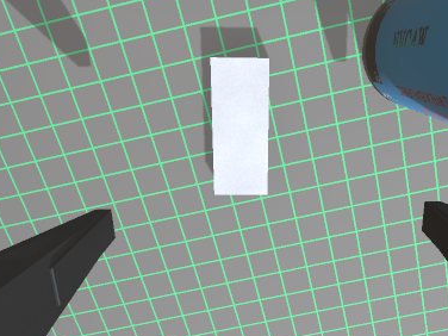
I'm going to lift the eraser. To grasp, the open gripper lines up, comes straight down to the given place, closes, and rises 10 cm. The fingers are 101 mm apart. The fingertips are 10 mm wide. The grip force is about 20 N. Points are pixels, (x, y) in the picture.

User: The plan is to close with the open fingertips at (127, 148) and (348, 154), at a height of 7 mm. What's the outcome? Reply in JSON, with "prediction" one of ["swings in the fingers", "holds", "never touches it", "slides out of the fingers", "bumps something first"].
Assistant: {"prediction": "holds"}
